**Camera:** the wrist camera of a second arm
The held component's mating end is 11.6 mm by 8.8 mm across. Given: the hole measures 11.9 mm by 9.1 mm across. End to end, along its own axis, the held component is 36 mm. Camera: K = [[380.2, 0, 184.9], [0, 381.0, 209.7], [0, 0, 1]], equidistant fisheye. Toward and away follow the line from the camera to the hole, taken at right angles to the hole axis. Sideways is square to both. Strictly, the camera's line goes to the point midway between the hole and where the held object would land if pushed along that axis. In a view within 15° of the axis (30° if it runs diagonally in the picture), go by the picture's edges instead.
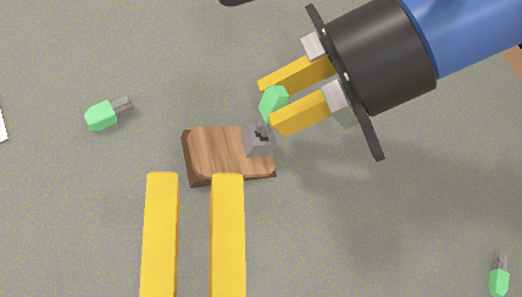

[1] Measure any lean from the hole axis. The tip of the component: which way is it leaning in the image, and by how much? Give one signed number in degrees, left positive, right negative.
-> -9°
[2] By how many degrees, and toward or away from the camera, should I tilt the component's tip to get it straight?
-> 8 degrees, away from the camera.
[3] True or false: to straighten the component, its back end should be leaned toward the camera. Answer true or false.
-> true
